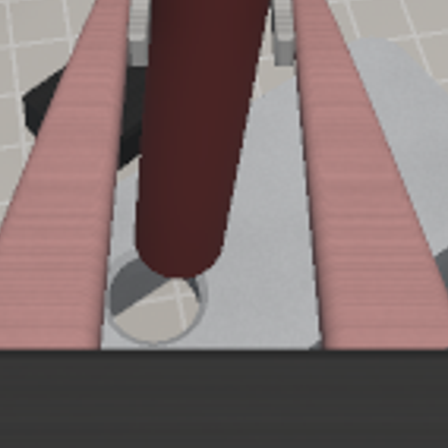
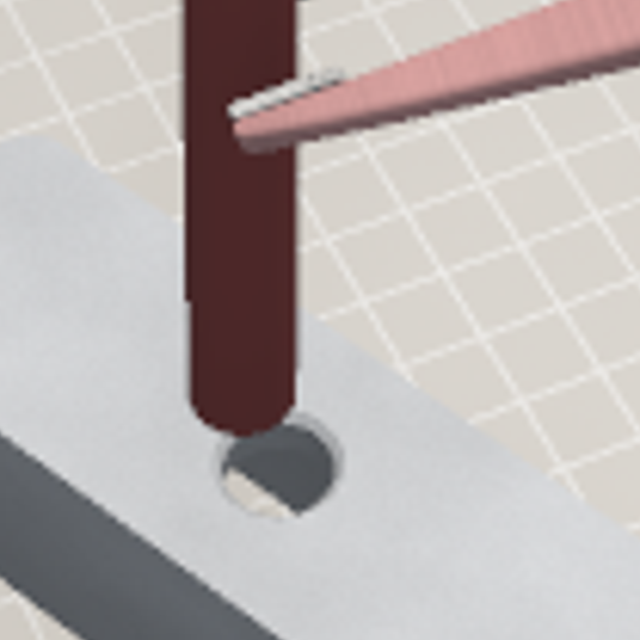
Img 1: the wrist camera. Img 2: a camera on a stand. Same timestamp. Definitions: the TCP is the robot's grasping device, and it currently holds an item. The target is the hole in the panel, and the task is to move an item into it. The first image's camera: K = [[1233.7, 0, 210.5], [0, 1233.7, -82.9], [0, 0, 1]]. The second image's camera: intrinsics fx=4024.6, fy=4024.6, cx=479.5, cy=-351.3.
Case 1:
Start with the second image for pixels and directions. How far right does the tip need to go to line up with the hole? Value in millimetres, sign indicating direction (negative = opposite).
5.1
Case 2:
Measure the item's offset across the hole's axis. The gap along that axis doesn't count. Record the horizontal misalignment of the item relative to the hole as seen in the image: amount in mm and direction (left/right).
5.1 mm left
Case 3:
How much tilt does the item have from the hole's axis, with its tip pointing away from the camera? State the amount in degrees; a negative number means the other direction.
-2
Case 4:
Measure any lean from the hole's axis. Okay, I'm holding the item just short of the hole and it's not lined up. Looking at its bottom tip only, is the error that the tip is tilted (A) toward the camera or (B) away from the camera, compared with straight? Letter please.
A
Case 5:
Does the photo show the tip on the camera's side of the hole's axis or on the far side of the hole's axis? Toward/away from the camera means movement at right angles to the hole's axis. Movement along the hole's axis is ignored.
far side
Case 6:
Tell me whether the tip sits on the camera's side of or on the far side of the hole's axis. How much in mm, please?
far side, 2.9 mm
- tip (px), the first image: [179, 236]
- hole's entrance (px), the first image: [154, 293]
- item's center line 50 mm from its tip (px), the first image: [201, 64]
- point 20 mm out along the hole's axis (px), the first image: [154, 238]
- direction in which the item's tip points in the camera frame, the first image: [-0.08, 0.66, 0.75]
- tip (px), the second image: [242, 392]
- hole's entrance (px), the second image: [278, 463]
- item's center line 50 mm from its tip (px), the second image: [240, 145]
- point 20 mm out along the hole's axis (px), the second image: [279, 375]
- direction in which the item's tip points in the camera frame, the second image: [-0.03, 0.76, 0.65]
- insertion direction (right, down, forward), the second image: [-0.04, 0.74, 0.68]
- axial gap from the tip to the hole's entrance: 12.3 mm
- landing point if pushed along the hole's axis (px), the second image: [242, 446]
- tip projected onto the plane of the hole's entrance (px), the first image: [177, 270]
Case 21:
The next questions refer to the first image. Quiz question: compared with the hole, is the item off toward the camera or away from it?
Away from it
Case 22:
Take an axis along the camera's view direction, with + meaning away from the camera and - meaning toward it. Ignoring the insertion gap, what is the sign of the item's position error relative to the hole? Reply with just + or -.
+
